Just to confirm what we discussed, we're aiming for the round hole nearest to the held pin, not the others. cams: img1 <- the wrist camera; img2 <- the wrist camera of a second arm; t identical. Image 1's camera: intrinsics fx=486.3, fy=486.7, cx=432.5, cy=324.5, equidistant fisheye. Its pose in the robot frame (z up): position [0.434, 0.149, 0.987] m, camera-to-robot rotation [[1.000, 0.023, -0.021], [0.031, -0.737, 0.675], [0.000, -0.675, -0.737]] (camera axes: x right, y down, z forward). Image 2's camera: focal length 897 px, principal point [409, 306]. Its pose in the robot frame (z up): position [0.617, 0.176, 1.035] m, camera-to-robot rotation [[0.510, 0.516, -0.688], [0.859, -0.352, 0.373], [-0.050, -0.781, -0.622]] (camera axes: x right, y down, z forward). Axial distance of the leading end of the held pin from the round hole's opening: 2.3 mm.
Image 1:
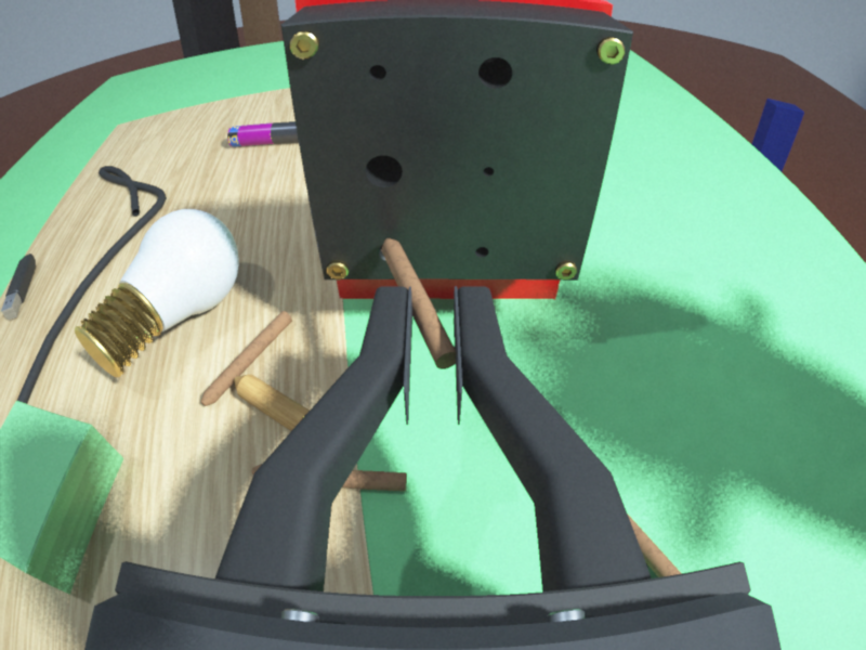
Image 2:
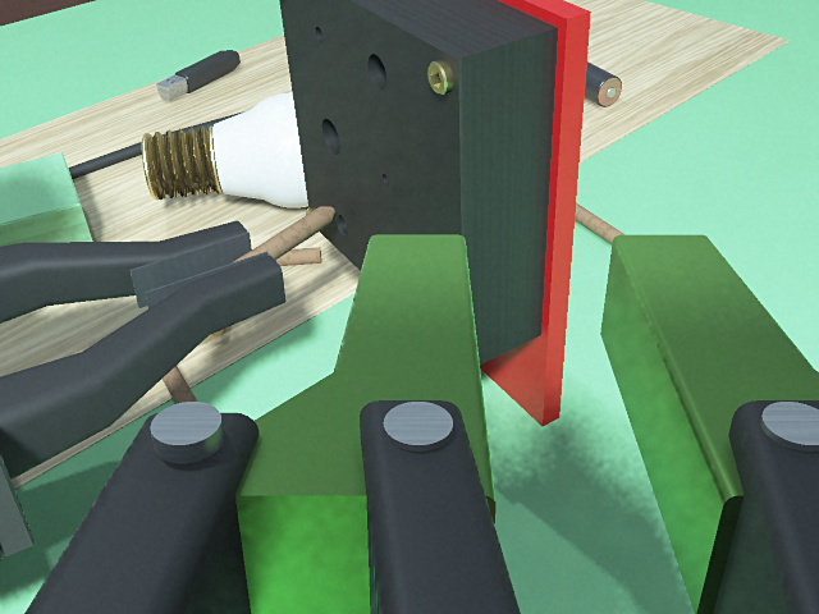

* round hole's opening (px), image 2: [341, 224]
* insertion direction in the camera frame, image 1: [0.00, -0.74, 0.68]
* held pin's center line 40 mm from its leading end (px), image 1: [435, 336]
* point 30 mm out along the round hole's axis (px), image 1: [382, 325]
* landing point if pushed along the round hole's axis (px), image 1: [388, 237]
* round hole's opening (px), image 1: [389, 252]
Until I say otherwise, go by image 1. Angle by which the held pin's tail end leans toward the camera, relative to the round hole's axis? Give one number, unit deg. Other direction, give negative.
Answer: 5
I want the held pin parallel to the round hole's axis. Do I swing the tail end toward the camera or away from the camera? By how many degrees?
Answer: away, 5°
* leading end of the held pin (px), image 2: [332, 210]
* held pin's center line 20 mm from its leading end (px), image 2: [282, 242]
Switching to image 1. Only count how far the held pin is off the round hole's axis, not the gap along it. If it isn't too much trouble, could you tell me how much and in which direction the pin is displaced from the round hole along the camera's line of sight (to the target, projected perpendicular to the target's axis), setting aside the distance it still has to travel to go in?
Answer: 5.6 mm toward the camera
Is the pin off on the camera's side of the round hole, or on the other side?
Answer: the camera's side
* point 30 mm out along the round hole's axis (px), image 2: [245, 261]
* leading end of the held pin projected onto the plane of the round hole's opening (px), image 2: [339, 208]
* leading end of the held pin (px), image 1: [388, 242]
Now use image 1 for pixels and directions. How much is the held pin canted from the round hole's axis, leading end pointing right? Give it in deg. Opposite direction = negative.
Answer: -20
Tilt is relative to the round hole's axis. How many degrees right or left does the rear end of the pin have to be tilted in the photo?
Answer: 20° left.
